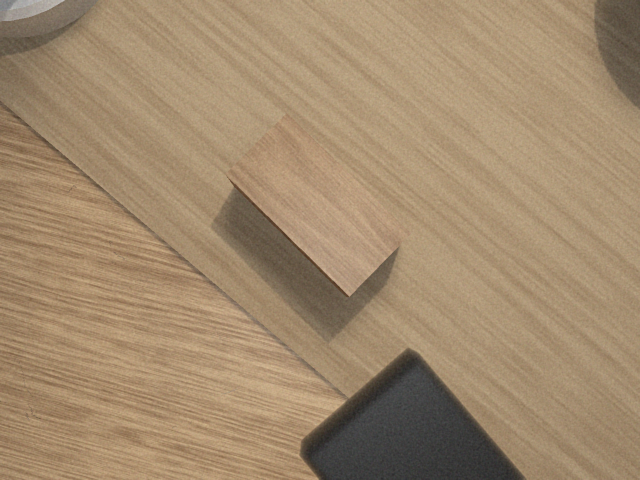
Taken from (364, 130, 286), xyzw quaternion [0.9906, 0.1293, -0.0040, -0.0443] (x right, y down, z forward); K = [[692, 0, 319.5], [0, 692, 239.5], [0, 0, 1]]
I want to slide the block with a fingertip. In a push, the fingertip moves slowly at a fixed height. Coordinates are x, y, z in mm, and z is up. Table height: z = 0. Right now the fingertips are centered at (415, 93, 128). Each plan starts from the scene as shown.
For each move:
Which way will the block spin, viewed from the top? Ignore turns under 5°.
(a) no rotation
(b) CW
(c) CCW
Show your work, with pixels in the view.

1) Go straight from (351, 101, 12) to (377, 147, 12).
Center of mass: (317, 208)
Path: (264, 366) to (359, 269)
Looking along the push, its line passes 28 mm right of the center of mass.
Pushing on the right turns it counterclockwise.
Answer: c

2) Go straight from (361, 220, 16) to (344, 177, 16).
Center of mass: (317, 208)
Path: (366, 80) to (298, 172)
Looking along the push, its line passes 14 mm right of the center of mass.
Pushing on the right turns it counterclockwise.
Answer: c
